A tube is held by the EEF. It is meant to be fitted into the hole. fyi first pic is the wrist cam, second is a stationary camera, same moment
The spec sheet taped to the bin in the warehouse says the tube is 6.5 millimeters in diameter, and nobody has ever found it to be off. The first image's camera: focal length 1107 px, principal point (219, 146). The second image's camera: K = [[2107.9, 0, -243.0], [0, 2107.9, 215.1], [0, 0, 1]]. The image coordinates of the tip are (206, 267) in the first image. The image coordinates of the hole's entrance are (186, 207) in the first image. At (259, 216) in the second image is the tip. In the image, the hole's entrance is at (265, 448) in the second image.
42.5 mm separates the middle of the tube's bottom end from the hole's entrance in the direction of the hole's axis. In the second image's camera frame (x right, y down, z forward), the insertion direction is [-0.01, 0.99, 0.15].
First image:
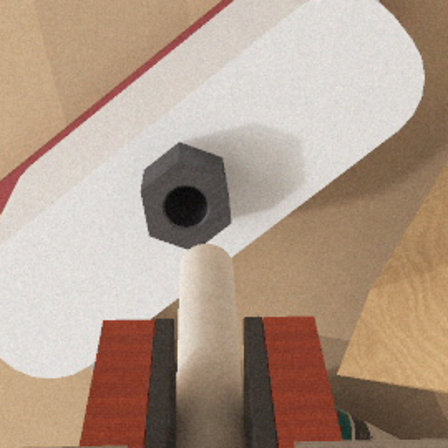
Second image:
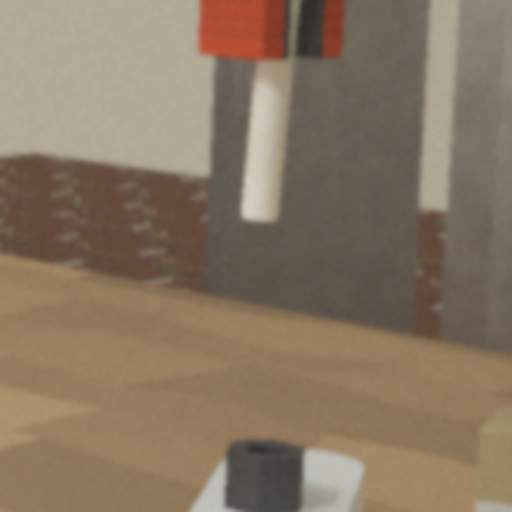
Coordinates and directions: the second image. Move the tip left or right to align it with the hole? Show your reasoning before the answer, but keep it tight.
Tip at (259, 216), hole at (265, 448)
Gap along the axis ≈ 42.5 mm
Pushed straight in, it lands at (250, 437)
Its miss has a component of 16.3 px left
Scale that way ≈ 5.47 px/mm
Offset = 16.3 / 5.47 = 3.0 mm
Final answer: right
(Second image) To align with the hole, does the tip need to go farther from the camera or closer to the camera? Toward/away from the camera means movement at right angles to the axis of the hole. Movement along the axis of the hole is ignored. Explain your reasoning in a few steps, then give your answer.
The second image: tip at (259, 216), hole at (265, 448)
The first image: tip at (206, 267), hole at (186, 207)
Let g be the gap along the axis, d the offset away from the second image's camera, and s the offset to the right in the second image
s ≈ -3.0 mm
In the second image it looks 43.0 mm out along the axis: 0.97 g + 0.25 d = 43.0
In the first image it looks 7.3 mm out along the axis: 0.34 g - 0.71 d + 0.62 s = 7.3
Solving: g = 42.4 mm, d = 7.4 mm
Final answer: closer
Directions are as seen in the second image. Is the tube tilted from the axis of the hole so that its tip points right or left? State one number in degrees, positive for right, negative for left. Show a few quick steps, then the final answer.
Tip at (259, 216)
20 mm back along its center line: (270, 111)
If it were straight, that would be at (264, 110)
The difference has a component of 6.0 px right
At about 5.55 px/mm, that's 6.0 / 5.55 = 1.1 mm
Its tail end leans asin(1.1 / 20) = 3° that way, so its tip points left
Final answer: -3
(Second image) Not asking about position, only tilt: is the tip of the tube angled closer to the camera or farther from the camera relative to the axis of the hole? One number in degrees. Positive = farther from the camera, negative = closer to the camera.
3
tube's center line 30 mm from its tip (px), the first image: (209, 410)
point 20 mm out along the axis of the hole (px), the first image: (184, 255)
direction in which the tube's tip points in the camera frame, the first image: [-0.02, -0.36, 0.93]
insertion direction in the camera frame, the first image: [-0.02, -0.29, 0.96]
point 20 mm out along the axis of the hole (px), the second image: (270, 343)
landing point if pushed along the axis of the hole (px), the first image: (204, 162)
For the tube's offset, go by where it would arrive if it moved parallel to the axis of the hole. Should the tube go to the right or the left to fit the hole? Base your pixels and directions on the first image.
It should go to the left.
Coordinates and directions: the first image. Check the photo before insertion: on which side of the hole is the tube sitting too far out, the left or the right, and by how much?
The right, 2.9 mm
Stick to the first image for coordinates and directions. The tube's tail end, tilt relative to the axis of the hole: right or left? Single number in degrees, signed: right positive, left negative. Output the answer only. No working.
0
